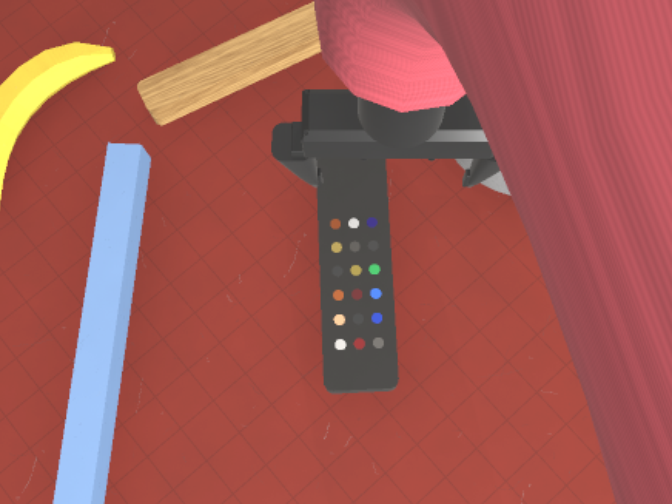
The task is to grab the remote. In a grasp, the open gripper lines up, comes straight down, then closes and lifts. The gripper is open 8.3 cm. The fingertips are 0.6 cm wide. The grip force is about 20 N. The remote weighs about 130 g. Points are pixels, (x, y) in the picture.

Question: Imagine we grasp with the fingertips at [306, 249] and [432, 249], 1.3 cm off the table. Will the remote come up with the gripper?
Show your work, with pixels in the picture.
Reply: Way in: clear.
The fingers overlap it by 0.6 cm from their tips.
Width at the pads: 4.7 cm
Once gripped, the pads press on it head-on.
Weight: about 130 g
Center of mass: [355, 256], 0.4 cm horizontally from the middle of where it's gripped
The pads can hold that.
Answer: Yes.
